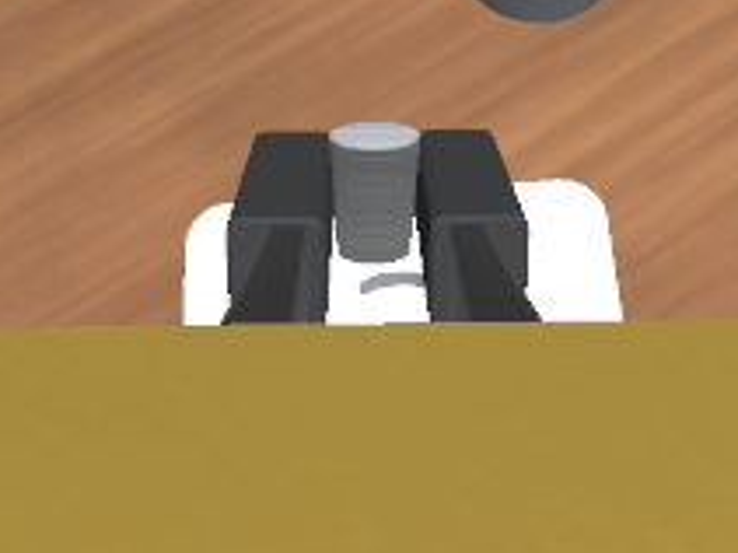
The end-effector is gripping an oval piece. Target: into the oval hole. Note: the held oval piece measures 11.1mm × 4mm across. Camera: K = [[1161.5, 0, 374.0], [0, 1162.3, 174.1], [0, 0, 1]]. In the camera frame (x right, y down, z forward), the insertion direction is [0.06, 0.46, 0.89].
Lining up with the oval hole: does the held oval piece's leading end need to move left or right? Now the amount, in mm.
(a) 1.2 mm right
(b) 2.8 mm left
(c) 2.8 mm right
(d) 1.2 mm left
c

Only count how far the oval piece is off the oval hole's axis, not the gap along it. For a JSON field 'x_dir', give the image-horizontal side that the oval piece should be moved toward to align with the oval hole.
right

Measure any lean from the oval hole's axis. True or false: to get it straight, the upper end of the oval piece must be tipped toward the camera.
False

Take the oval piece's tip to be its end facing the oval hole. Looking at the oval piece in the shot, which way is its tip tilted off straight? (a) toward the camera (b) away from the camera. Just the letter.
b
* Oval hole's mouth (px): [396, 286]
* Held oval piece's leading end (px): [373, 252]
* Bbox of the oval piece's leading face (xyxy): [338, 239, 409, 264]
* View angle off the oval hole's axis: 21.8°
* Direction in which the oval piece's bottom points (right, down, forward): [0.00, 0.43, 0.90]
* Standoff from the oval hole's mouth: 16.7 mm
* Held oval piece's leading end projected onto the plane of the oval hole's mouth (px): [380, 292]
